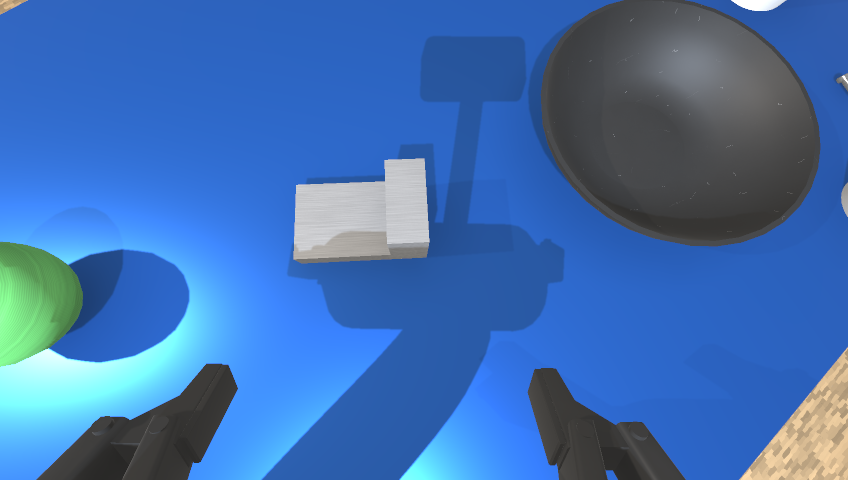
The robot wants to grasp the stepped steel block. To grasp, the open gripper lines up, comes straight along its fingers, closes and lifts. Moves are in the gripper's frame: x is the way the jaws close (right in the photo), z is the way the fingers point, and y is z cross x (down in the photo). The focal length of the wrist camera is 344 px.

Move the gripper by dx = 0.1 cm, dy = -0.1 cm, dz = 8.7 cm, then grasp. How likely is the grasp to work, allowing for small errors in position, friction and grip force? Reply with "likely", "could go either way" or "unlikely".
likely
